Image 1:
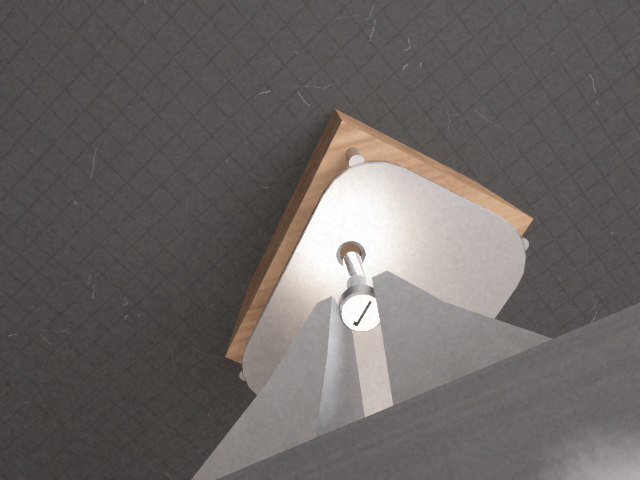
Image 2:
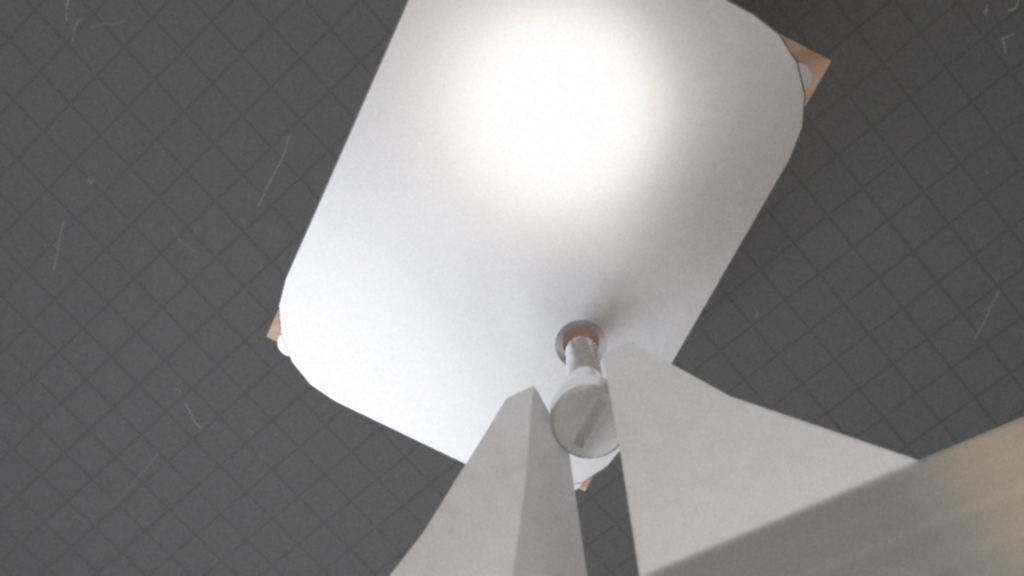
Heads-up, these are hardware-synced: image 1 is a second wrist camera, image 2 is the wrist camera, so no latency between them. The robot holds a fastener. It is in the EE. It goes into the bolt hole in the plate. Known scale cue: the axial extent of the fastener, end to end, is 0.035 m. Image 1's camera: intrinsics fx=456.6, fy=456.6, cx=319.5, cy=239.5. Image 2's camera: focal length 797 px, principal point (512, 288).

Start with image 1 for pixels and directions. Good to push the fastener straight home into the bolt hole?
Yes. It's lined up and straight, so push it straight in.
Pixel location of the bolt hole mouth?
(350, 254)
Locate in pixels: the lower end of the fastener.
(351, 259)
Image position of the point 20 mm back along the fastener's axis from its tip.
(357, 286)
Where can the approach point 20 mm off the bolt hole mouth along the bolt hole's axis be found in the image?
(355, 280)
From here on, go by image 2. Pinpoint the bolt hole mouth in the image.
(581, 344)
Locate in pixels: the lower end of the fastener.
(581, 350)
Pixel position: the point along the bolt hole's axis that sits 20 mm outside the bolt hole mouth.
(584, 379)
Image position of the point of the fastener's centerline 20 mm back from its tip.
(585, 387)
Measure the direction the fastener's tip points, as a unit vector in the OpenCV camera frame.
[0.05, -0.22, 0.97]
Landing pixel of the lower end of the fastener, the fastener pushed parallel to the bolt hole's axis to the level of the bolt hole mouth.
(580, 344)
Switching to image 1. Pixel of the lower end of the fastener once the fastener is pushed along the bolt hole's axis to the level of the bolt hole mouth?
(351, 255)
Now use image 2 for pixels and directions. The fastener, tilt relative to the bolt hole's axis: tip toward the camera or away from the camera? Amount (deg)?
0°
